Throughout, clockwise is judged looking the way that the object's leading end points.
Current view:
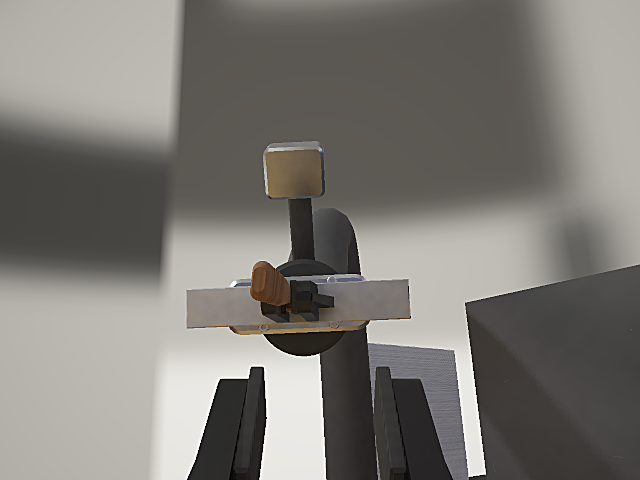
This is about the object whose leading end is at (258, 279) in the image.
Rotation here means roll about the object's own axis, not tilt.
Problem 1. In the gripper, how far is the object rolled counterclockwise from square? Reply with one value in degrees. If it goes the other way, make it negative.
9

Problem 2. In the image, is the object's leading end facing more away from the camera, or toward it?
toward

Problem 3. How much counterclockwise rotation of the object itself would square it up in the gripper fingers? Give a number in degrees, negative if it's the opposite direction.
-9
